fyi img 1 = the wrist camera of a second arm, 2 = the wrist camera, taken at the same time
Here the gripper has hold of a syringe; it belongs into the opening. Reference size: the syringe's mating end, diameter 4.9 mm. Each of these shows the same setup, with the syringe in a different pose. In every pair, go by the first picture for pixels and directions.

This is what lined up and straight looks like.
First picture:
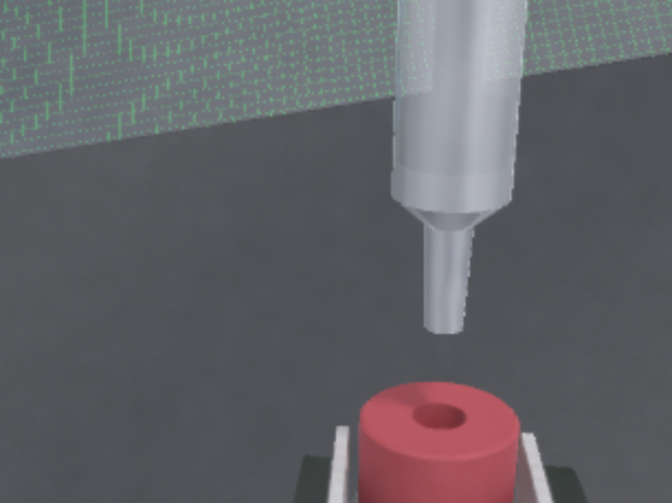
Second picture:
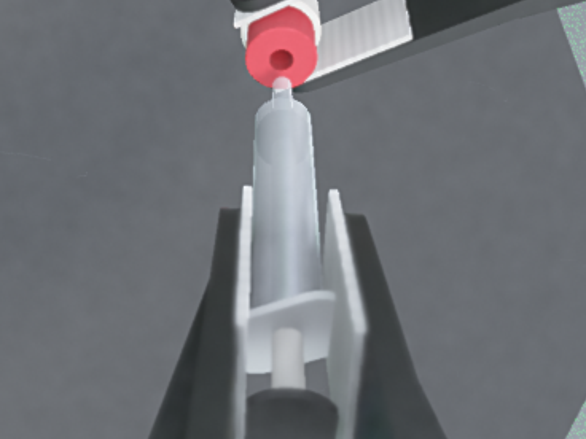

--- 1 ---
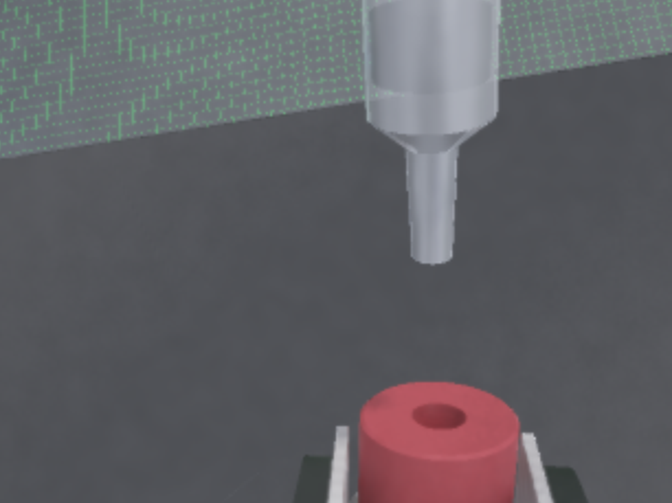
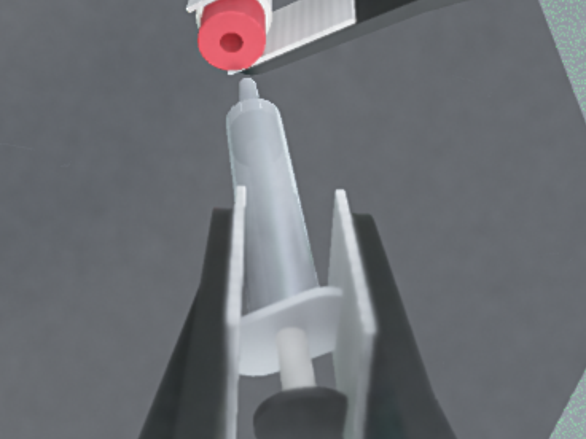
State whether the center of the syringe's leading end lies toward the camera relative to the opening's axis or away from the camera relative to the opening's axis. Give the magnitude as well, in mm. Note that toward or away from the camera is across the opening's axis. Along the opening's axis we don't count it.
toward, 4 mm
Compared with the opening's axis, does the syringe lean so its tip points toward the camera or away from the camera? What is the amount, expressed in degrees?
away, 6 degrees

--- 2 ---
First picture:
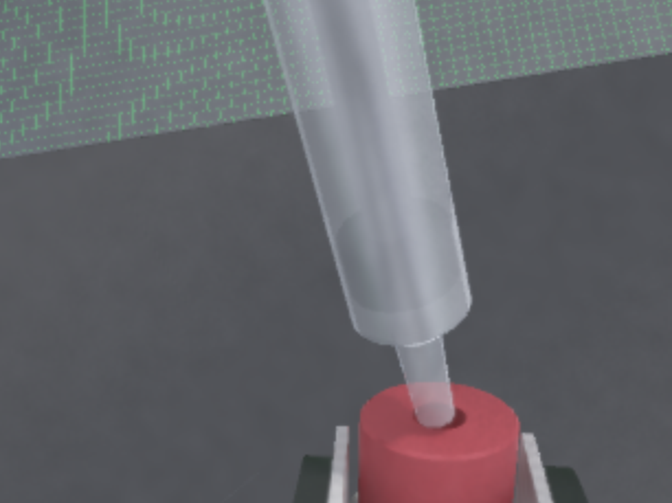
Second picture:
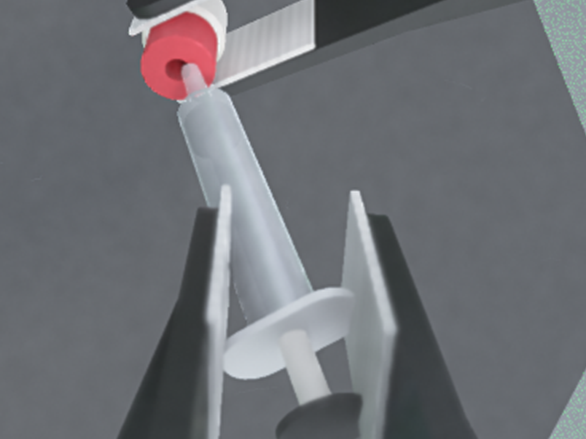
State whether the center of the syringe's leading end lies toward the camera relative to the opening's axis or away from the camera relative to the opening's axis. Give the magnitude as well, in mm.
toward, 3 mm
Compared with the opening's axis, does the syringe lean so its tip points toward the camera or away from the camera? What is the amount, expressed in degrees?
away, 14 degrees

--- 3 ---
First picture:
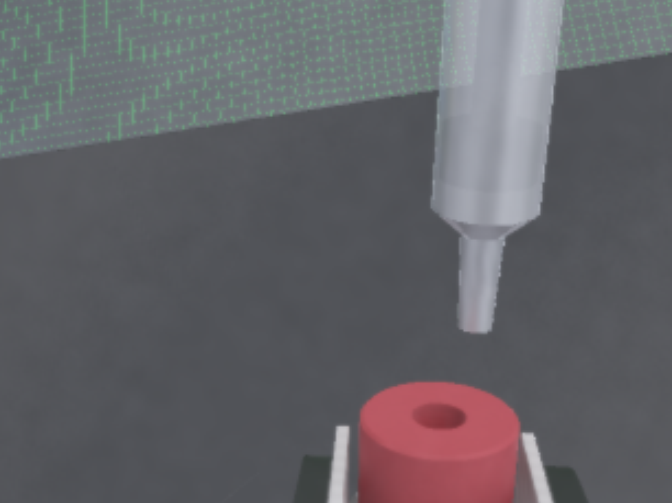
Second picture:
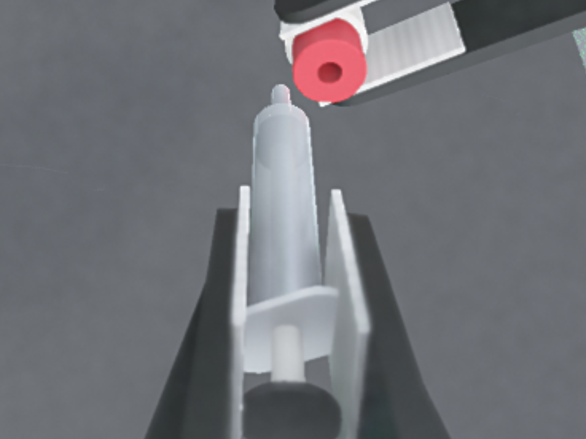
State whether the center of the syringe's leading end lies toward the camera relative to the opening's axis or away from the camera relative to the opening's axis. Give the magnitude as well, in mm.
away, 11 mm
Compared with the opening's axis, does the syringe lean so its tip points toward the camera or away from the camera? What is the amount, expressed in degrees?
away, 1 degree
